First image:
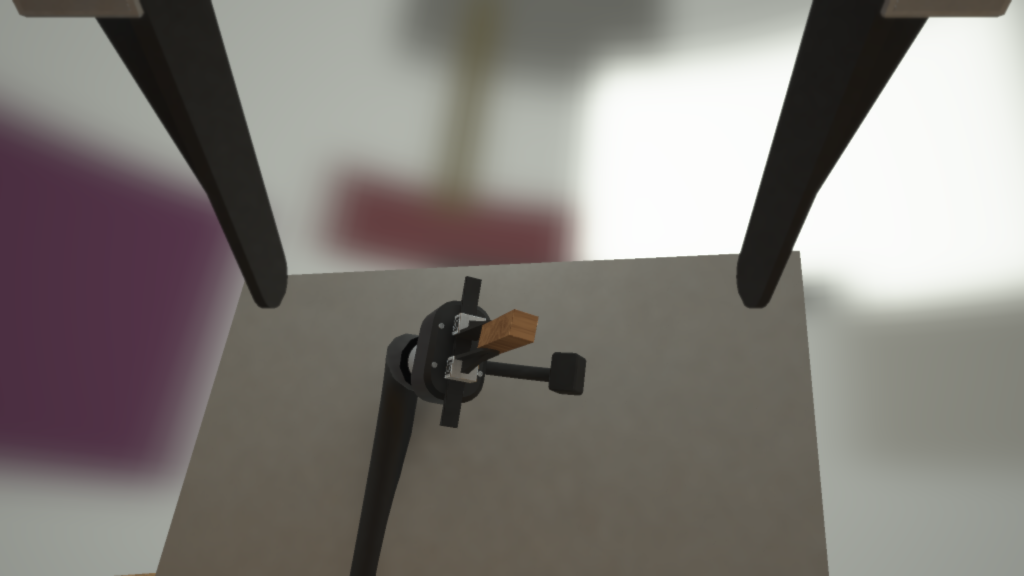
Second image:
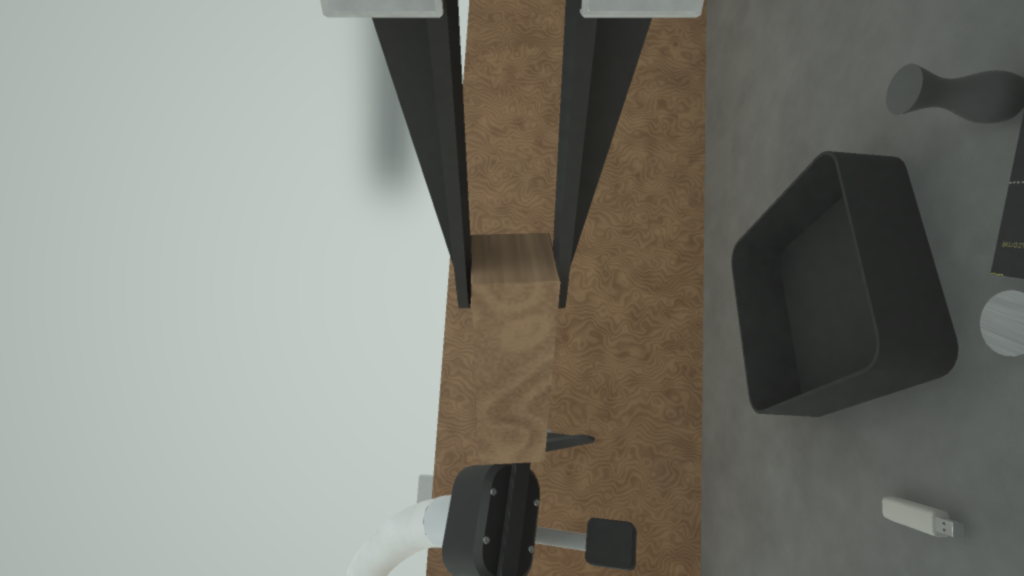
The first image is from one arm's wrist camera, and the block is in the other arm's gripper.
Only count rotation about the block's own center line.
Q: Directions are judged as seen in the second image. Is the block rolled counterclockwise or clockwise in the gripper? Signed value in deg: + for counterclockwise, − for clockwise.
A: 4

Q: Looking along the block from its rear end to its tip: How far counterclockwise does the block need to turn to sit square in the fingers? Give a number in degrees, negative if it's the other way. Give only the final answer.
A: -4
